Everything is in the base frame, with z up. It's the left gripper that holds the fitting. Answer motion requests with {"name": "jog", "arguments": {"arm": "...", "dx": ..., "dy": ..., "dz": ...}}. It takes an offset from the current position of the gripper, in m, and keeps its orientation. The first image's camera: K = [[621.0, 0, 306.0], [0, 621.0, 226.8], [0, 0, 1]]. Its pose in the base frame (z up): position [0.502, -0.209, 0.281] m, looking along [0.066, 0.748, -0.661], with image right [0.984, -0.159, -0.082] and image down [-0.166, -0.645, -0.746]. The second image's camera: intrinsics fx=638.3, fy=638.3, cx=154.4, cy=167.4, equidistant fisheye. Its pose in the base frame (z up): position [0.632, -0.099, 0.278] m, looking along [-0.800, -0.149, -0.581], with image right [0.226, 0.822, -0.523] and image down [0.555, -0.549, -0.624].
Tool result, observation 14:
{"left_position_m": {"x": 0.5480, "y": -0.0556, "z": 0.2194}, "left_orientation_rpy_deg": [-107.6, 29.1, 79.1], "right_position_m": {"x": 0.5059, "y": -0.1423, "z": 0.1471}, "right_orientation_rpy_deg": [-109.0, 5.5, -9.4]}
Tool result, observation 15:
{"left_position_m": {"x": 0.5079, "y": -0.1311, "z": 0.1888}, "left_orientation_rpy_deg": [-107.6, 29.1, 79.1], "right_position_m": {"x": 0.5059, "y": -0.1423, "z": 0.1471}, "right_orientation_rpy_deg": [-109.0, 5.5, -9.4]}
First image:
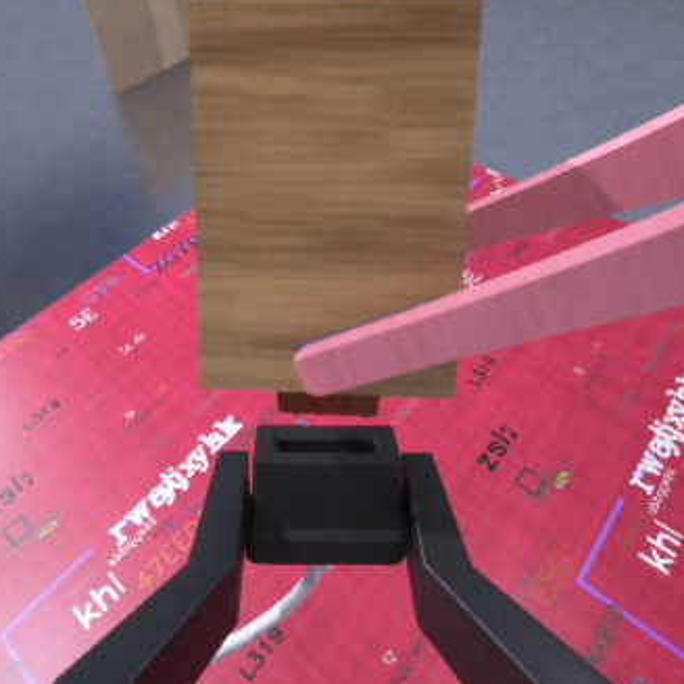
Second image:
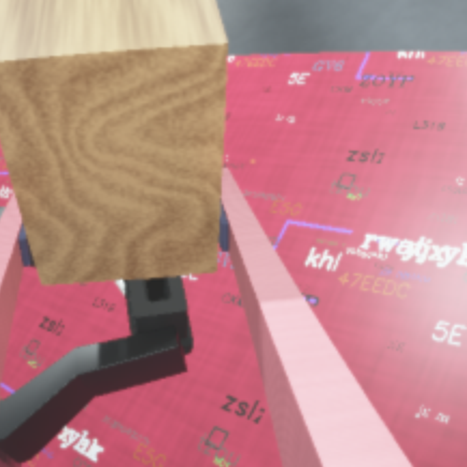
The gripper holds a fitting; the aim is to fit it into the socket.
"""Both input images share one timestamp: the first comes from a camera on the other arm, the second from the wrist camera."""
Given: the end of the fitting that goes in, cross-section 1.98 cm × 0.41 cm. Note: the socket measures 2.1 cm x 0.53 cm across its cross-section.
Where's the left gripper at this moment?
{"x": 0.5079, "y": -0.1311, "z": 0.1888}
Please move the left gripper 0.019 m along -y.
{"name": "jog", "arguments": {"arm": "left", "dx": 0.0000, "dy": -0.0190, "dz": 0.0000}}
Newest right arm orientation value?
[-109.0, 5.5, -9.4]
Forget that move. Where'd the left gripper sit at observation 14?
{"x": 0.5480, "y": -0.0556, "z": 0.2194}
